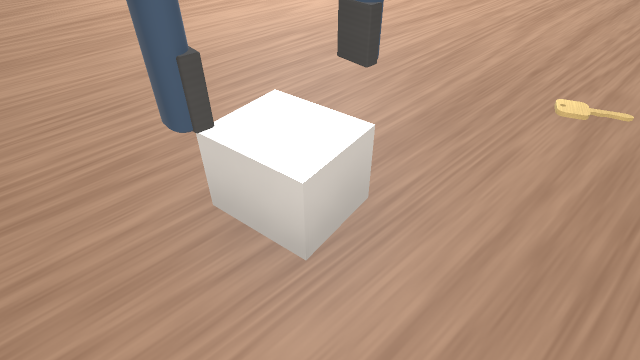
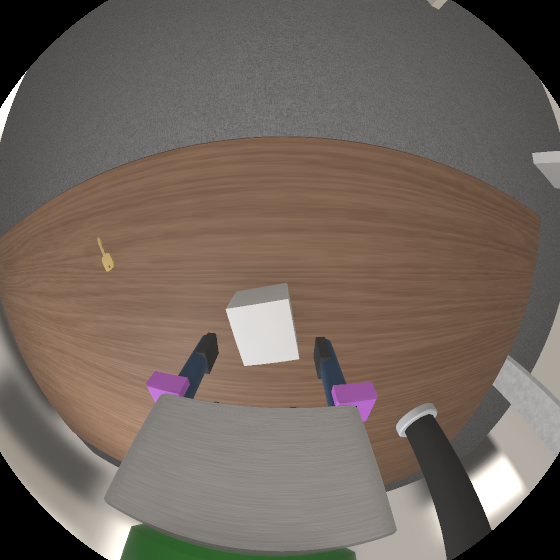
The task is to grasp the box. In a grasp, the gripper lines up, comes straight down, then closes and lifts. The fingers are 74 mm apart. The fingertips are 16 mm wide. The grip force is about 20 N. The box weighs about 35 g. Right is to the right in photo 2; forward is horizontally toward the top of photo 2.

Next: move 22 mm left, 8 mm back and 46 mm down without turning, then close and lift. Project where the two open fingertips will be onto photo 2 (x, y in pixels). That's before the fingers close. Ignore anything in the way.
(210, 323) and (283, 327)

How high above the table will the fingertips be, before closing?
21 mm

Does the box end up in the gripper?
No.
